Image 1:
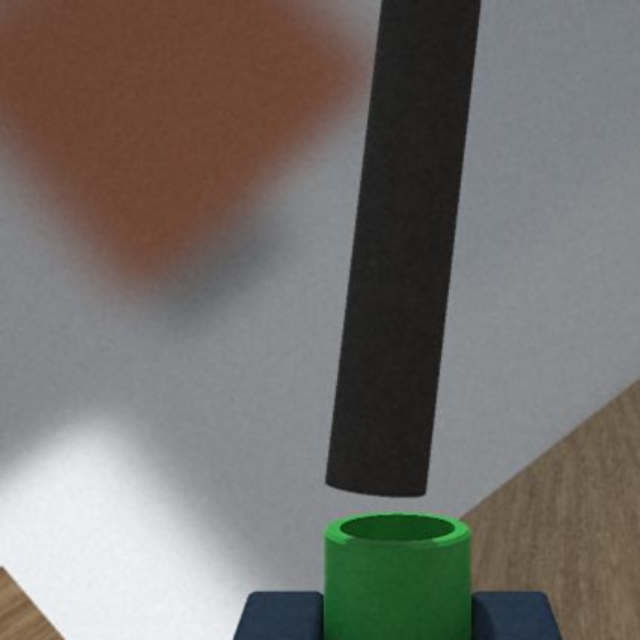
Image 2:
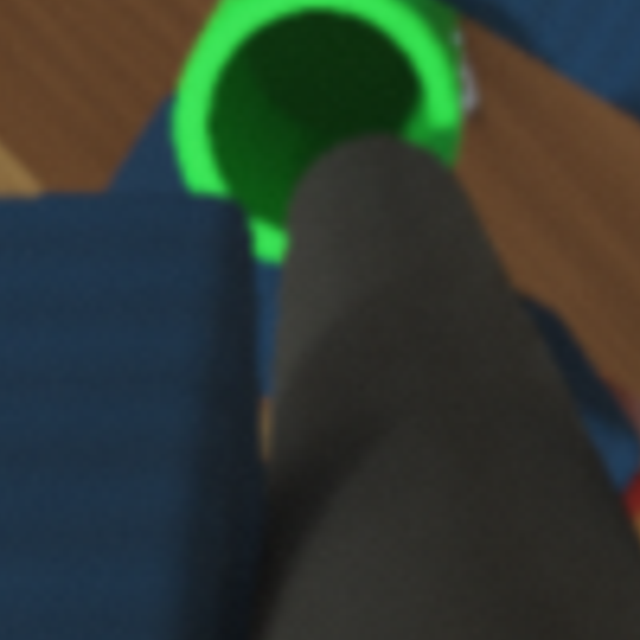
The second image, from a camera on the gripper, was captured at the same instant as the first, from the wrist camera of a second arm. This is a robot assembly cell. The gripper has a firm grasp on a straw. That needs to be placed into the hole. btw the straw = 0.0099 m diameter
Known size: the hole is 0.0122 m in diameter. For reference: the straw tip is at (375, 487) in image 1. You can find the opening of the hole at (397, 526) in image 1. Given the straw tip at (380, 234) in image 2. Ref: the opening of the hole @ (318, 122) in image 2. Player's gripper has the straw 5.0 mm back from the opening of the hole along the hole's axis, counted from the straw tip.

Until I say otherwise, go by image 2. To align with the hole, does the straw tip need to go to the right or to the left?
left
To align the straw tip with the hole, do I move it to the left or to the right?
left
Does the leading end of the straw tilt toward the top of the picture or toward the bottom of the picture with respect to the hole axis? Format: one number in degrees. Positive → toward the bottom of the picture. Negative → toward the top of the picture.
6.1
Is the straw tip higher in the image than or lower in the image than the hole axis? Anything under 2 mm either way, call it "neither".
lower
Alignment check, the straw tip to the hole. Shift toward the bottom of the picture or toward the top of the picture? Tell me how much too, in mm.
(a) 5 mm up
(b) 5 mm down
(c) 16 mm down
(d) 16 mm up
a
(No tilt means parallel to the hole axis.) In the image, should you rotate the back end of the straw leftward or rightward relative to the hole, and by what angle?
Leftward, 2.6°
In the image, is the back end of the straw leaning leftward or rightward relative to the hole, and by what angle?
Rightward, 2.6°
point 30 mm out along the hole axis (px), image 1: (397, 241)
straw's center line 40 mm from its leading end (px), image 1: (421, 83)
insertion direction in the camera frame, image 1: [0.00, 1.00, -0.02]
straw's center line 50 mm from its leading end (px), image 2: (412, 401)
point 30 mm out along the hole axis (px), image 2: (287, 252)
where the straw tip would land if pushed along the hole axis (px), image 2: (382, 213)
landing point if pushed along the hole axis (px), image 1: (375, 539)
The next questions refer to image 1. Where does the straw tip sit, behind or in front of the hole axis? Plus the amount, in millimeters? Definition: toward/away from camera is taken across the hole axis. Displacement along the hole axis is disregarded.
in front, 5 mm
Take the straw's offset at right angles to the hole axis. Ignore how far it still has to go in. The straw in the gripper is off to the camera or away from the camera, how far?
To the camera, 5 mm.
